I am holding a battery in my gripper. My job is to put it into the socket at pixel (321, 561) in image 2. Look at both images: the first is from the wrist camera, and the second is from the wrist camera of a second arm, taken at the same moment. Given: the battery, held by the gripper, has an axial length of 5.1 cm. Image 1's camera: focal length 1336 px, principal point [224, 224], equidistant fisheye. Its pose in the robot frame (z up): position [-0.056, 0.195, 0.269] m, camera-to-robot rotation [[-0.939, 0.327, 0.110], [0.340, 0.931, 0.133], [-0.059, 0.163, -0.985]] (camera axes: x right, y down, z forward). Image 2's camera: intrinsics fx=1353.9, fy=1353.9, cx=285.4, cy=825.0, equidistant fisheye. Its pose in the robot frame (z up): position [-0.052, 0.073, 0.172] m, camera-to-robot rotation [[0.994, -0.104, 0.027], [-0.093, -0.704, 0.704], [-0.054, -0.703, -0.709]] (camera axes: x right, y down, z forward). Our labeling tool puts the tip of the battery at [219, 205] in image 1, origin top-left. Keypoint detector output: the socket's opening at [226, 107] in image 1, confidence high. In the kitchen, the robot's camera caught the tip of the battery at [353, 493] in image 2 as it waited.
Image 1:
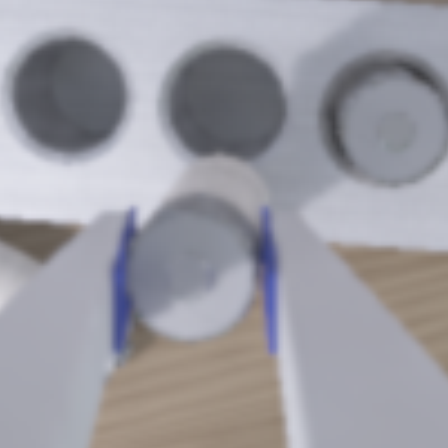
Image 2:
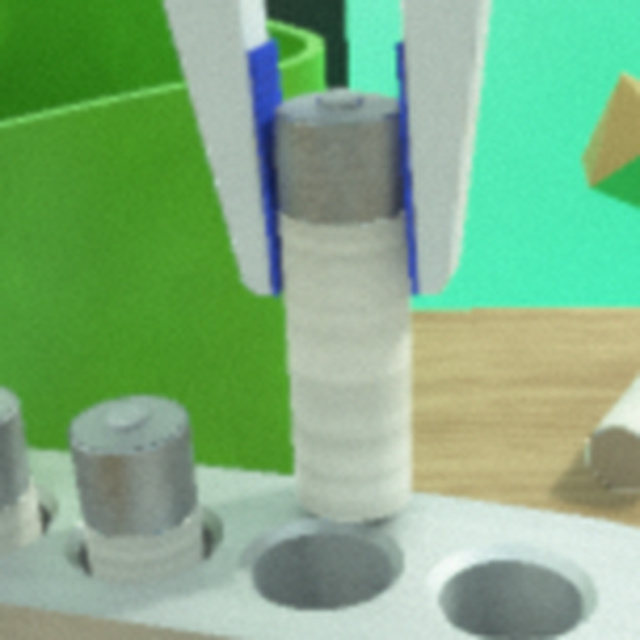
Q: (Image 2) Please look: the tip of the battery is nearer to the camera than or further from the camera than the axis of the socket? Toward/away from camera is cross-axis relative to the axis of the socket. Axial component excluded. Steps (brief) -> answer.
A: Leading end at [353, 493], socket at [321, 561]
Gap along the axis ≈ 1.3 mm
Pushed straight in, it lands at [354, 502]
Its miss has a component of 58.4 px further from the camera
Scale that way ≈ 4.43 px/mm
Offset = 58.4 / 4.43 = 13.2 mm
=> further

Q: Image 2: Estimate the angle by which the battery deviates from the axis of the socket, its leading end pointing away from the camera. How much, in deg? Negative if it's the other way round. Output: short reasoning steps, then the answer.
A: If it were straight, the battery would be seen about 59° from end-on
It's seen about 59° from end-on
Its tail end leans 59 - 59 = 0°
=> 0

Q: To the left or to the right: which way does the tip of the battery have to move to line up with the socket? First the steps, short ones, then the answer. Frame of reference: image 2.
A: Leading end at [353, 493], socket at [321, 561]
Gap along the axis ≈ 1.3 mm
Pushed straight in, it lands at [354, 502]
Its miss has a component of 34.8 px to the right
Scale that way ≈ 8.23 px/mm
Offset = 34.8 / 8.23 = 4.2 mm
=> left
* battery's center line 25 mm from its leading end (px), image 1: [206, 235]
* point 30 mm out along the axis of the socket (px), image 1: [212, 126]
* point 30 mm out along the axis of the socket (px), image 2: [310, 330]
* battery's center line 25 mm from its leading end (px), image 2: [348, 311]
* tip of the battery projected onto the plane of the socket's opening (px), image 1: [220, 204]
